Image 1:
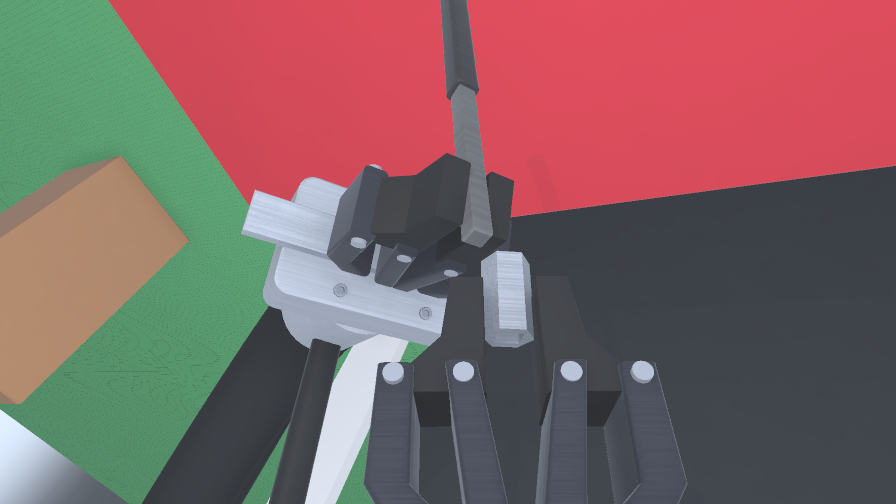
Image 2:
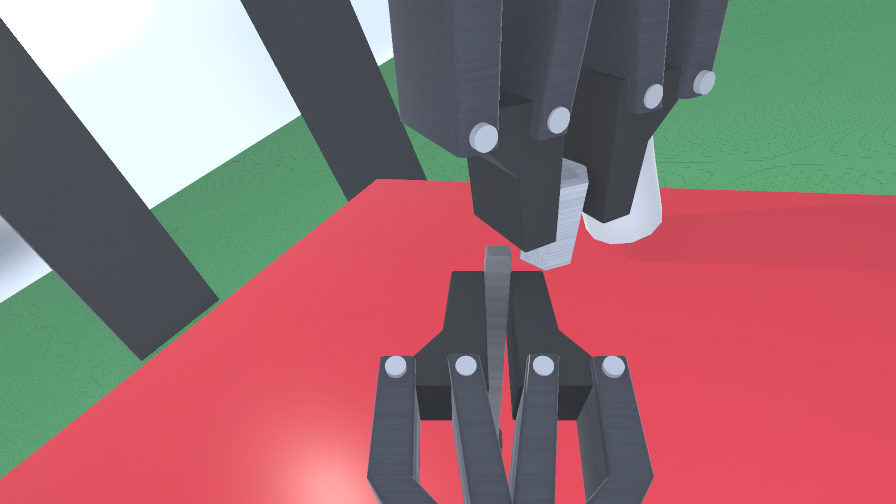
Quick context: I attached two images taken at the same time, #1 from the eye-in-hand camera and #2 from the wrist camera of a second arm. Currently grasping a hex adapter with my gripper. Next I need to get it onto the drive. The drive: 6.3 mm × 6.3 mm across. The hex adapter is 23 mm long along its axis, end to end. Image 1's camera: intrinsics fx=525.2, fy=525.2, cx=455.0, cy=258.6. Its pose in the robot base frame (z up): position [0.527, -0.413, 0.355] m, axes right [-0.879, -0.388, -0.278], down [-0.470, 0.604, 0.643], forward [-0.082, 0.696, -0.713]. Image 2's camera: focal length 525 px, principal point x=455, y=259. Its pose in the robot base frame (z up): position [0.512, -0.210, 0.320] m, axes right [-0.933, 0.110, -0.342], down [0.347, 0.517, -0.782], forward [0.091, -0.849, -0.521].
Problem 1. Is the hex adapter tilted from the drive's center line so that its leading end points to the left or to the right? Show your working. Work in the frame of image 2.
Leading end at x=544, y=253
10 mm back along its center line: x=550, y=219
If it were straight, that would be at x=548, y=215
The difference has a component of 2.0 px to the right
At about 4.4 px/mm, that's 2.0 / 4.4 = 0.5 mm
Its rear end leans asin(0.5 / 10) = 3° that way, so its leading end points to the left
Answer: Left
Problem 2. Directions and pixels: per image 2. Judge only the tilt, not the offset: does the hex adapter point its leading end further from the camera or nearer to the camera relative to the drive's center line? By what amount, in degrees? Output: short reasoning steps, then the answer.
Leading end at x=544, y=253
10 mm back along its center line: x=550, y=219
If it were straight, that would be at x=548, y=215
The difference has a component of 2.9 px nearer to the camera
At about 1.94 px/mm, that's 2.9 / 1.94 = 1.5 mm
Its rear end leans asin(1.5 / 10) = 9° that way, so its leading end points further from the camera
Answer: Further, 9°
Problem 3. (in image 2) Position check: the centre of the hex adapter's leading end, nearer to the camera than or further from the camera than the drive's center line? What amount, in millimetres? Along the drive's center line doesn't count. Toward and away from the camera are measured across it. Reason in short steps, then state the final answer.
Image 2: leading end at x=544, y=253, drive at x=498, y=250
Image 1: leading end at x=505, y=262, drive at x=477, y=239
Let g be the gap along the axis, d the offset away from image 2's camera, and s the offset to the right in image 2
s ≈ 11.3 mm
In image 2 it looks 0.0 mm out along the axis: 0.86 g + 0.5 d - 0.03 s = 0.0
In image 1 it looks 7.1 mm out along the axis: 0.75 g - 0.48 d + 0.46 s = 7.1
Solving: g = 1.4 mm, d = -1.8 mm
Answer: Nearer, 1.8 mm
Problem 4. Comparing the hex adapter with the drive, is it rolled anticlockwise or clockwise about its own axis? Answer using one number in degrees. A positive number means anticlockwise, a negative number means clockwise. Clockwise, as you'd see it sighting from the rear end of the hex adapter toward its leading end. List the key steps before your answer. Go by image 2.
Across its leading end, its midline runs from x=521, y=259 to x=567, y=247
Matched to the drive, that would run from x=518, y=252 to x=571, y=254
So it's rolled about 25° anticlockwise
Answer: 25
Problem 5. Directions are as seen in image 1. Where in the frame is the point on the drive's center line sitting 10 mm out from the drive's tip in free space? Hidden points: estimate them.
x=480, y=268
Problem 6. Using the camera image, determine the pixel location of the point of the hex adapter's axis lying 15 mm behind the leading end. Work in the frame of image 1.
x=507, y=311
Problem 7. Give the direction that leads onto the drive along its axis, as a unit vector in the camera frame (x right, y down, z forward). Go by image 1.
[-0.05, -0.77, 0.64]
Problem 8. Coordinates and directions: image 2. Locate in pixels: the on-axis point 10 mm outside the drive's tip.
x=500, y=214
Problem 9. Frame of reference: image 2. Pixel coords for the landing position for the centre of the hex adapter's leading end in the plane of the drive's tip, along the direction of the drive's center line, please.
x=544, y=258
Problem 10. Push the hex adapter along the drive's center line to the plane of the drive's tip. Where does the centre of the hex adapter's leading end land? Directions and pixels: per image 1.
x=504, y=258
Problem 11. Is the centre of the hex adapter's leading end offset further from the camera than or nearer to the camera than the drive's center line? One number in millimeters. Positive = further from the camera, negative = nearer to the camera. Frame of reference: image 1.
9.3
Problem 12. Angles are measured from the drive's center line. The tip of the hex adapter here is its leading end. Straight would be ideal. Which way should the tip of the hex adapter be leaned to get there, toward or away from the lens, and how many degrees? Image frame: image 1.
Away from the lens, 8°
